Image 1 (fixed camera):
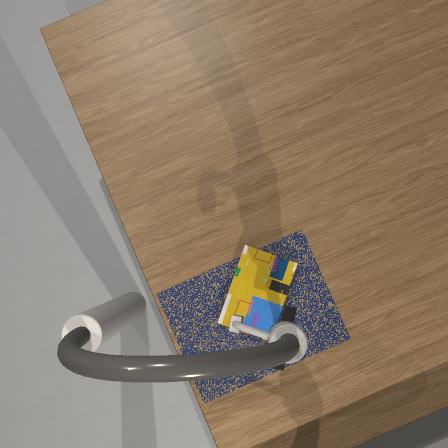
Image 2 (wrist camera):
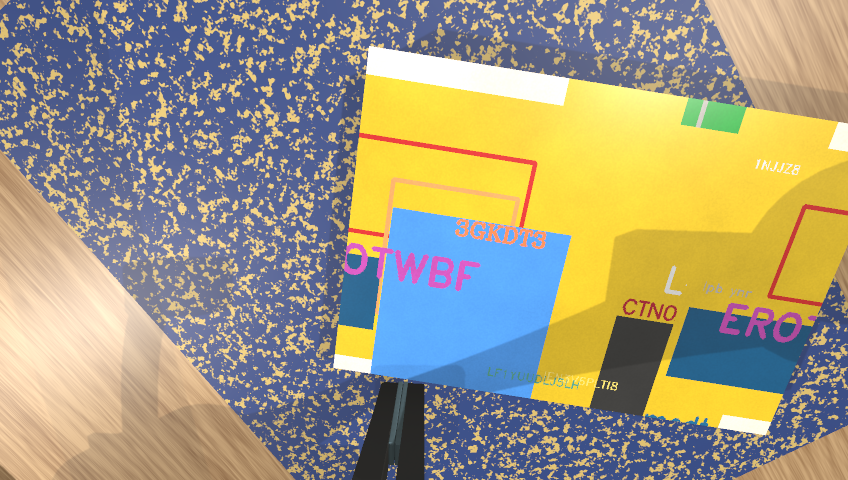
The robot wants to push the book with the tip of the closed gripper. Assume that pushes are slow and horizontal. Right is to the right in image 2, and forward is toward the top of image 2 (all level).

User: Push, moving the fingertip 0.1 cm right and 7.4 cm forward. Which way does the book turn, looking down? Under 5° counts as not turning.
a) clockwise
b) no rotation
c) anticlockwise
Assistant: a

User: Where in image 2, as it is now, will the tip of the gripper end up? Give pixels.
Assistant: (402, 220)

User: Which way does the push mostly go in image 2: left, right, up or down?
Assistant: up

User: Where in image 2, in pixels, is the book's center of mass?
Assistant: (577, 254)

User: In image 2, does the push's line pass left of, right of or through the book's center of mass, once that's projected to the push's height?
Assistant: Left of it
